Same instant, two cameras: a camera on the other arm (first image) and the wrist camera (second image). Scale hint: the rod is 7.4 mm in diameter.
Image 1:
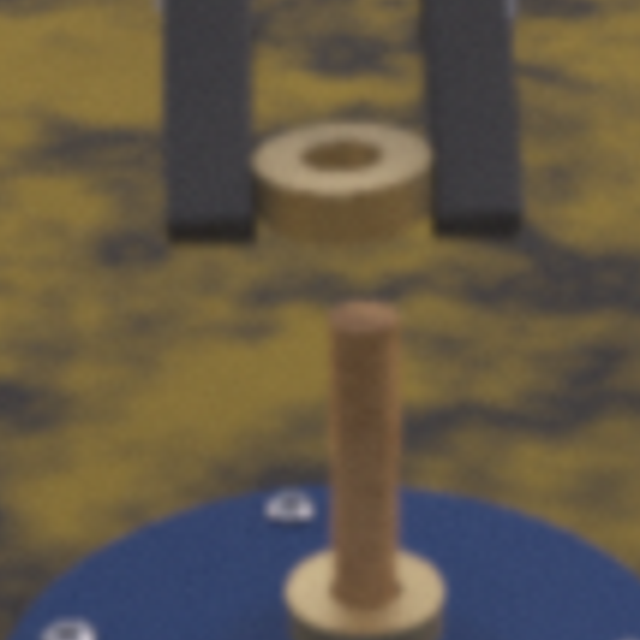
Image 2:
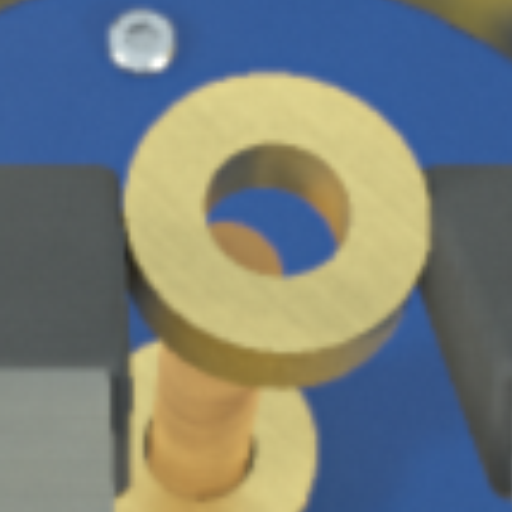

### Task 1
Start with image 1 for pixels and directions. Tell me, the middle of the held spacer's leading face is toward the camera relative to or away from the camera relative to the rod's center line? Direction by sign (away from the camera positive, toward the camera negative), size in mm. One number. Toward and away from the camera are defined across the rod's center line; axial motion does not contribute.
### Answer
3
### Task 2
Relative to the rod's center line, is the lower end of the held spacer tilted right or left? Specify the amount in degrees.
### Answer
right, 2°
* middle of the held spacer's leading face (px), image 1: (344, 209)
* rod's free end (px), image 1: (364, 316)
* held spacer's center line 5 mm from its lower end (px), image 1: (342, 163)
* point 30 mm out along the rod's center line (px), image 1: (363, 25)
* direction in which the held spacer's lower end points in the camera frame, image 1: [0.04, 0.84, 0.55]
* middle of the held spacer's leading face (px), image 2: (266, 252)
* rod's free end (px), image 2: (224, 276)
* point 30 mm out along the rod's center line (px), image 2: (256, 64)
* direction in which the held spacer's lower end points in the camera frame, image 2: [-0.04, 0.50, 0.86]
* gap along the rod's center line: 11 mm
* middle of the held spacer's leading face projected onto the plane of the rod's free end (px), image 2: (254, 318)
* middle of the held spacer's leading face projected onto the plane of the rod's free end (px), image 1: (345, 306)
